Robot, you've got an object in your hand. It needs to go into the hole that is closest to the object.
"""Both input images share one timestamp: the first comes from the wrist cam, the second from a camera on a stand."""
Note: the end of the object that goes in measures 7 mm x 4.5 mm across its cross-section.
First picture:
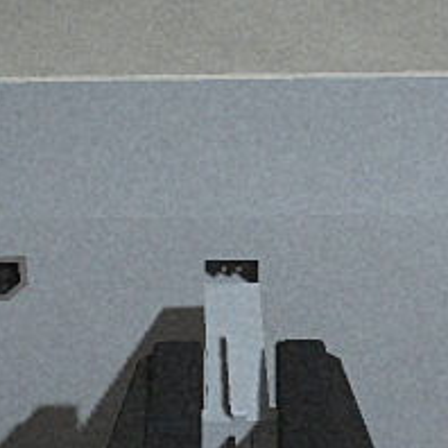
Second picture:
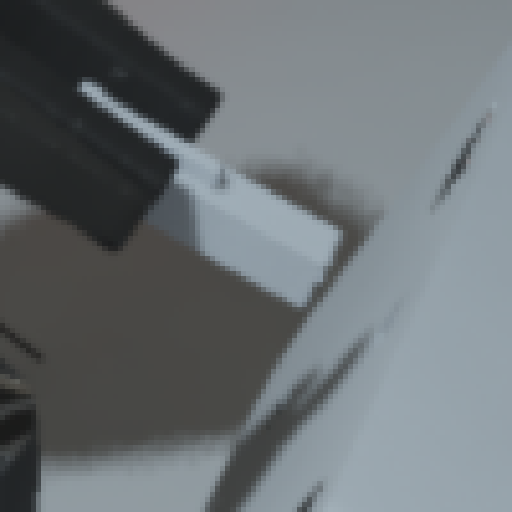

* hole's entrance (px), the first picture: (231, 275)
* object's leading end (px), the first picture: (231, 296)
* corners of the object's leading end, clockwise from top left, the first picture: (204, 283), (258, 281), (258, 309), (204, 310)
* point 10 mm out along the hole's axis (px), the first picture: (232, 319)
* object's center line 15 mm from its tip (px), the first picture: (236, 375)
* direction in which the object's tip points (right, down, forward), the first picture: [-0.04, -0.44, 0.90]
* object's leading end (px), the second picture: (323, 271)
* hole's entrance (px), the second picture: (383, 329)
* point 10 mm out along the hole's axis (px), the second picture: (285, 264)
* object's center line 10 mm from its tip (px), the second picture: (219, 213)
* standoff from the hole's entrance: 0.0070 m
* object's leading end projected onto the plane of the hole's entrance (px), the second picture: (392, 317)
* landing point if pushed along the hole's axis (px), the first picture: (231, 266)

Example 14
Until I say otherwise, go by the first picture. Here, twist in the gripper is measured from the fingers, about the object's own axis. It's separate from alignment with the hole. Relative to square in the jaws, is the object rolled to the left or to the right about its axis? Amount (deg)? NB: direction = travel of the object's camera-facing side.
0 deg

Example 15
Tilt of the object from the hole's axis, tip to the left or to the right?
left

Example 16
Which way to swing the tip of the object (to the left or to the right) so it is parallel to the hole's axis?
right

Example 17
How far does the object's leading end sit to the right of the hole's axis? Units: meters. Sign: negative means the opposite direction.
-0.0001

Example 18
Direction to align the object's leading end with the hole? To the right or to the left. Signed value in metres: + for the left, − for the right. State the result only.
-0.0001

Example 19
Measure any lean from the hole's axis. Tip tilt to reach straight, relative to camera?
4° away from the camera.

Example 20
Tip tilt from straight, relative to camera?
4° toward the camera.

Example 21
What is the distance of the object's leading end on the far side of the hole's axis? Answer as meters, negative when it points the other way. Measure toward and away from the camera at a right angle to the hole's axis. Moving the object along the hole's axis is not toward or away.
-0.0014

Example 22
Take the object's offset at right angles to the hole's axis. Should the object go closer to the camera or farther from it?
Farther
